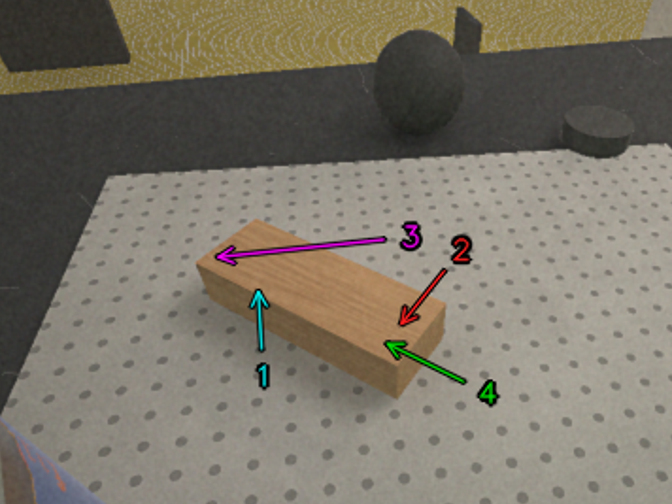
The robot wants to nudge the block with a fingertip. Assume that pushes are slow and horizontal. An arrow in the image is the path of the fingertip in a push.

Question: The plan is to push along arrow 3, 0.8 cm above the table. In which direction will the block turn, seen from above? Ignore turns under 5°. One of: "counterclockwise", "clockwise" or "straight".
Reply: counterclockwise
